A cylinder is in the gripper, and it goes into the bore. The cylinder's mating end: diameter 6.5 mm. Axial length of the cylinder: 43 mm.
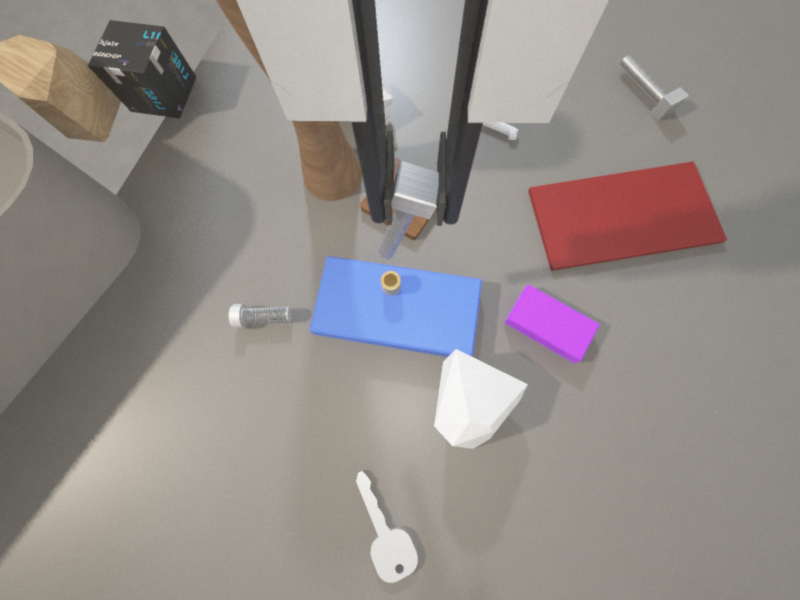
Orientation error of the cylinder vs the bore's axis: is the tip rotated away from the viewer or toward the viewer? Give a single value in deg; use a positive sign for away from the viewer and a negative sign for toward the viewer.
-4

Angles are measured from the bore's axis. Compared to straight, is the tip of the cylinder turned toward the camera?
Yes

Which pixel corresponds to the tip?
(386, 251)

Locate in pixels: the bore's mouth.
(390, 279)

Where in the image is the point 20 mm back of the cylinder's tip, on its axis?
(399, 224)

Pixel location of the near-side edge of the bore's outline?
(391, 286)

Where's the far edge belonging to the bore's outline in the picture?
(389, 273)

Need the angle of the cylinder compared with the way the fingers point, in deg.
17

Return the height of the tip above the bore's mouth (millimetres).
35

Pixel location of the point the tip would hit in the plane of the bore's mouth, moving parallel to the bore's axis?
(390, 280)

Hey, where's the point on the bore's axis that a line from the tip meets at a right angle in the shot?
(386, 251)
